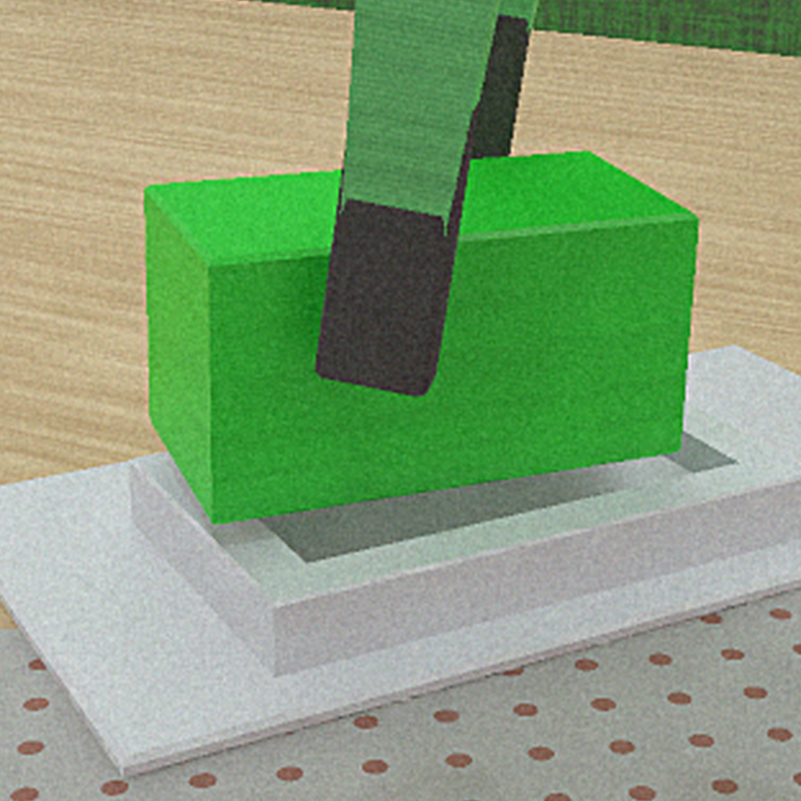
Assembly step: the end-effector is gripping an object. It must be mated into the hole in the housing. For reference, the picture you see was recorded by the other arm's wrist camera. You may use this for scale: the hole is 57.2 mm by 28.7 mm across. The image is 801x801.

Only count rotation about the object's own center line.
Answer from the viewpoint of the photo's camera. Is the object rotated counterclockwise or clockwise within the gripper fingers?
Counterclockwise
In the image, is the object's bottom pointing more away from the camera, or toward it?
Away
